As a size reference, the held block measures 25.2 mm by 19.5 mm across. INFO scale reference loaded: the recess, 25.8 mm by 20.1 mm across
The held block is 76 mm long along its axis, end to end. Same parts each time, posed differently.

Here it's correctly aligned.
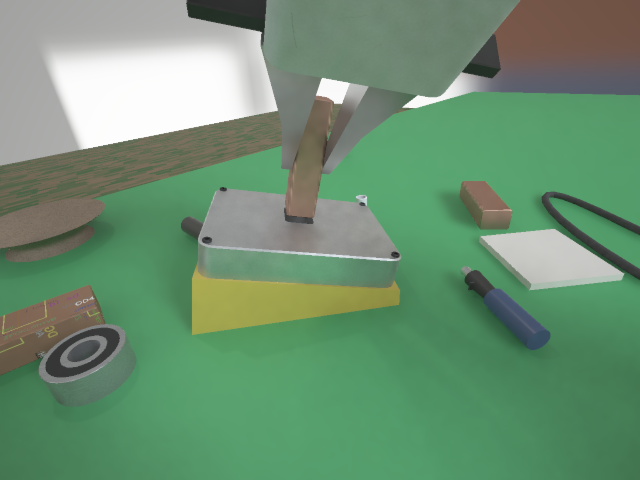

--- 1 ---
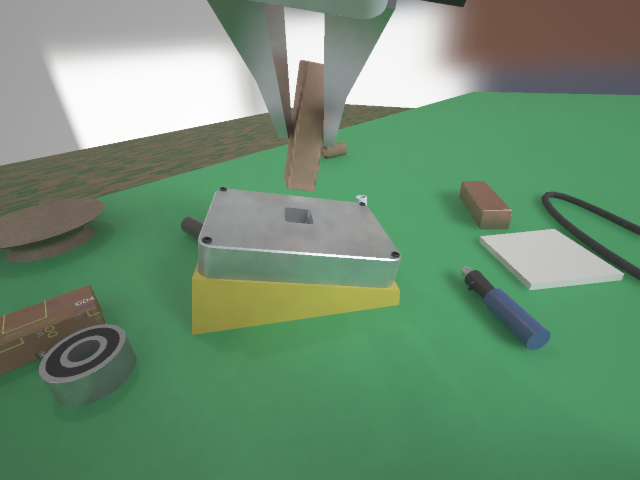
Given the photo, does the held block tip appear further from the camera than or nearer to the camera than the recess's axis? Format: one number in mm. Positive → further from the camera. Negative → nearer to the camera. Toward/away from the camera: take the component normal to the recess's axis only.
2.3
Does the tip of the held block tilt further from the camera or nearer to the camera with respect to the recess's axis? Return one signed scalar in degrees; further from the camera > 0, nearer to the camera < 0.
0
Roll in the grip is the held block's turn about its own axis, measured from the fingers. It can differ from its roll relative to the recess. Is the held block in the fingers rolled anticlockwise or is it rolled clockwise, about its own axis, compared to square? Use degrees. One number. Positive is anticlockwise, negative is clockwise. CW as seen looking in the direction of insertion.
18
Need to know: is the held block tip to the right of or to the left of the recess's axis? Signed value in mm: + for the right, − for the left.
-2.9
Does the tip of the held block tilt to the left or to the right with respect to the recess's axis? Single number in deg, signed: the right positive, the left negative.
-1
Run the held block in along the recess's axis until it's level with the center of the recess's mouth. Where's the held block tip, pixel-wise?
(294, 213)

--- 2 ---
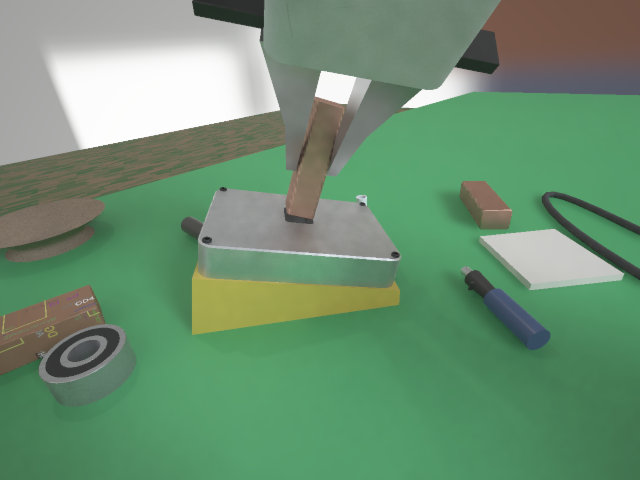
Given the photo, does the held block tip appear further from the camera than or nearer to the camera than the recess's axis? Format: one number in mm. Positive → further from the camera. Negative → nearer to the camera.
2.6
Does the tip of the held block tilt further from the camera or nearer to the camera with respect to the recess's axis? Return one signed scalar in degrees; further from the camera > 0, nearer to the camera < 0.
-1
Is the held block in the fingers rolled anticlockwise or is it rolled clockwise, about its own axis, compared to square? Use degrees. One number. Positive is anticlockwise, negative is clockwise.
2
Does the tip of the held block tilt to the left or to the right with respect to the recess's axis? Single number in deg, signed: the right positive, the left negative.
-6
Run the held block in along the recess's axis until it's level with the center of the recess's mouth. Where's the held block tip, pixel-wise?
(298, 214)

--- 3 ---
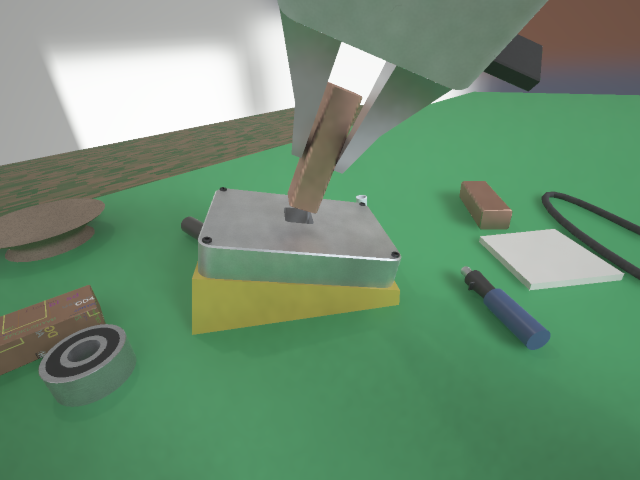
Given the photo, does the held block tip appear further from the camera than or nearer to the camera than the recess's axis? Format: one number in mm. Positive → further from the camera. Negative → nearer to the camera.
-8.9
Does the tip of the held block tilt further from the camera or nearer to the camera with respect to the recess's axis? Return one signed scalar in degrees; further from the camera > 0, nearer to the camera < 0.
-1
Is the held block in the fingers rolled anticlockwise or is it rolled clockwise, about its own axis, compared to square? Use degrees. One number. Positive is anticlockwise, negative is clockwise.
10
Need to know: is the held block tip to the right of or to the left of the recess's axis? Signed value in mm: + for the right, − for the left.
1.0
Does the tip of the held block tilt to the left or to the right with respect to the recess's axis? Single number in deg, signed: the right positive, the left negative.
-11
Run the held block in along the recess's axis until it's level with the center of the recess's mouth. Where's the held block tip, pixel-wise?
(299, 220)

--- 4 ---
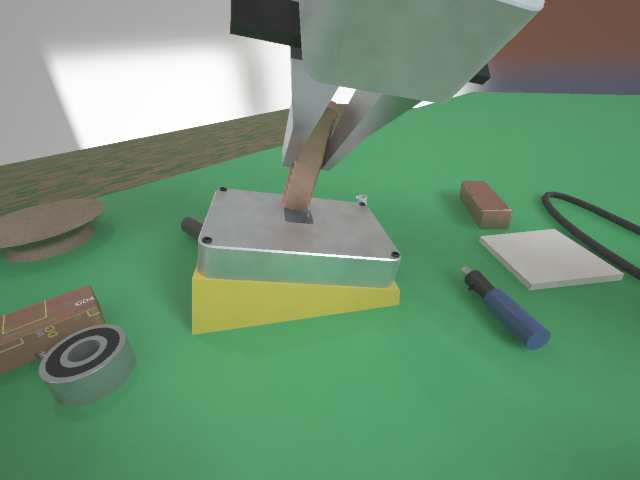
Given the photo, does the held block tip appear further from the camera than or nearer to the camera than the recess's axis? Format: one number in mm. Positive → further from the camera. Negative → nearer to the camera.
18.5
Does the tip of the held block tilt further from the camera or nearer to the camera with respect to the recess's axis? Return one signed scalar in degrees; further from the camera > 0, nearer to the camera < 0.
4
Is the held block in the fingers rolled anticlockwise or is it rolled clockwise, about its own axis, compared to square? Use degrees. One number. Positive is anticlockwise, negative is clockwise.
-12
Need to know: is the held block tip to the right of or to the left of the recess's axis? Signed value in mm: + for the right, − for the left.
-3.9
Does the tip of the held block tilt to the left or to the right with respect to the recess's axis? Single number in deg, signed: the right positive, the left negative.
-7
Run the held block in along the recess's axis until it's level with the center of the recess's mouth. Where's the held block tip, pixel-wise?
(294, 205)
